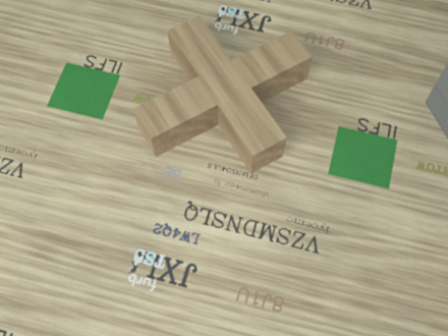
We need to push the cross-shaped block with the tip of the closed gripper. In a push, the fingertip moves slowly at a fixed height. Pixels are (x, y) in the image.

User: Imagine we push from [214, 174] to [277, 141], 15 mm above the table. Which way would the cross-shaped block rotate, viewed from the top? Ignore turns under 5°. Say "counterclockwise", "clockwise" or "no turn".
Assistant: counterclockwise
